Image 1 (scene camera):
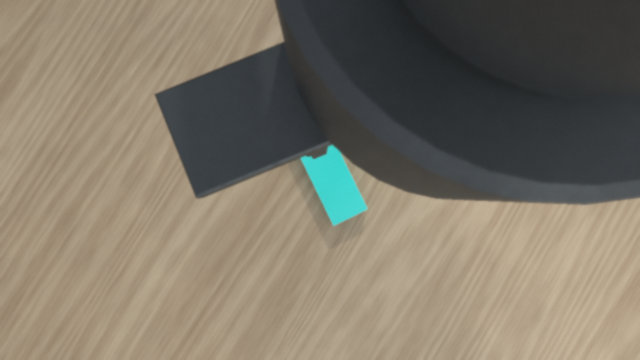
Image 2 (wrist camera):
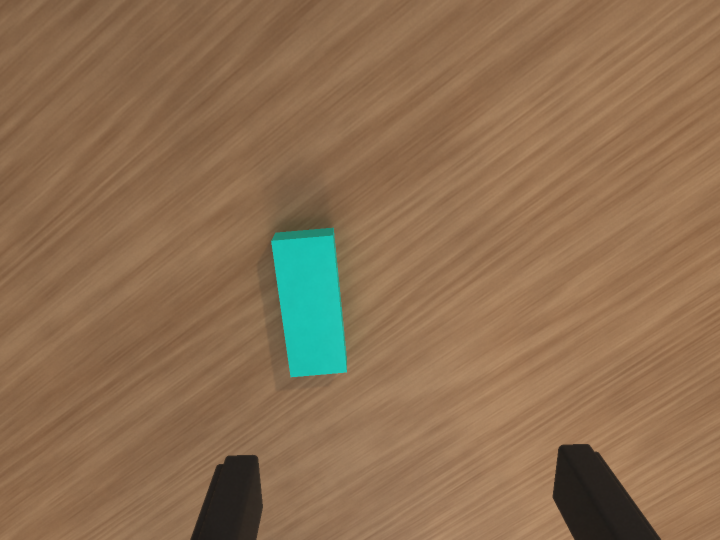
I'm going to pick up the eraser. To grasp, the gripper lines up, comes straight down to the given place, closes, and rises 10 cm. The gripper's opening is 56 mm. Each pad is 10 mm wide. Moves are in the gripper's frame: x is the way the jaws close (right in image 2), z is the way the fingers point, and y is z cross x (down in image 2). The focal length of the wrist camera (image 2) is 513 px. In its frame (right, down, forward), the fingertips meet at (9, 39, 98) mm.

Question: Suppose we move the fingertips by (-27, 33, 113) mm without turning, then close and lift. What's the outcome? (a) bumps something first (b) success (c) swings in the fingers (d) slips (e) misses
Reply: b

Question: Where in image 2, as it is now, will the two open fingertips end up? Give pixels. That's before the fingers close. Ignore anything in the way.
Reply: (244, 358) and (378, 354)

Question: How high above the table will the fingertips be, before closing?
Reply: 9 mm
